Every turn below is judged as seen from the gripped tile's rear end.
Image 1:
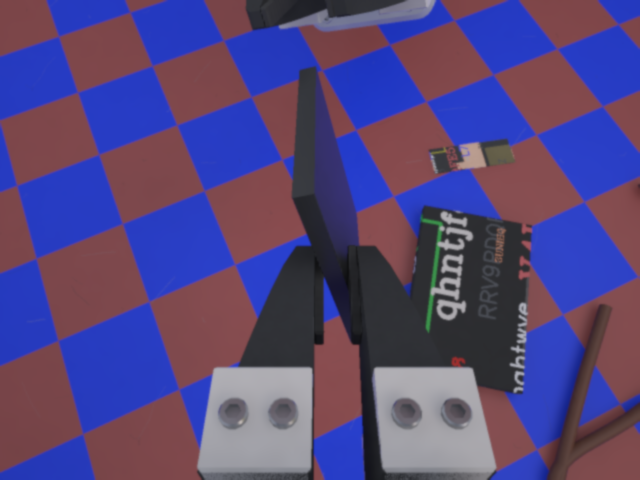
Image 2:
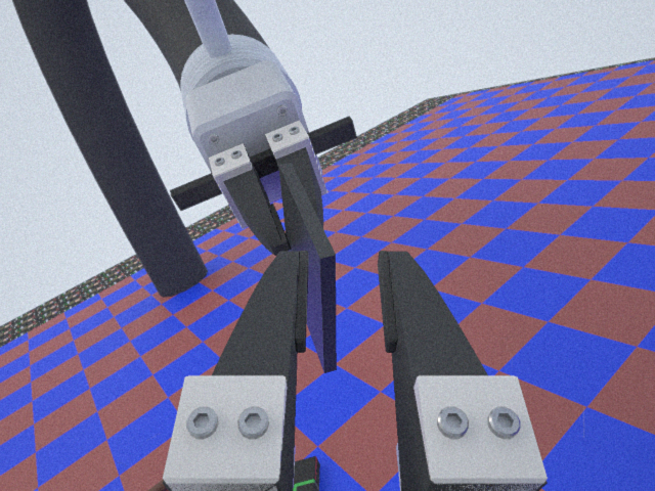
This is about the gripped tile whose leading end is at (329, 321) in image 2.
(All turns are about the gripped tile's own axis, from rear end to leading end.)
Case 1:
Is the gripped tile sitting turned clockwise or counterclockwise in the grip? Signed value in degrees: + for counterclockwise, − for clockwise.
14
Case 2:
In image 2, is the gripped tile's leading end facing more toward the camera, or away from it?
toward
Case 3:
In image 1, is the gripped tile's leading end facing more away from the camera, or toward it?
away
